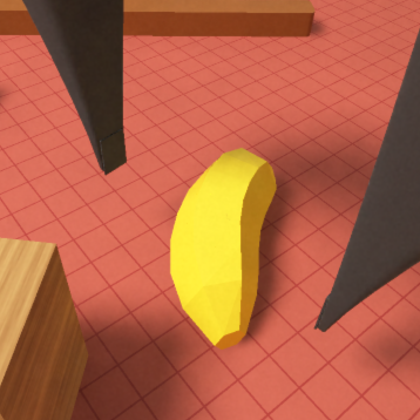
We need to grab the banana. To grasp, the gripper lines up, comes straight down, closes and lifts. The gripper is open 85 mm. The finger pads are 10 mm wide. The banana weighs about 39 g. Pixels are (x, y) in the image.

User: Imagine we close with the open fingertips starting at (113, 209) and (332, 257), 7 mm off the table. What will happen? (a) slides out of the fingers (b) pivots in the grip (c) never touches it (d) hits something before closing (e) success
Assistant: e
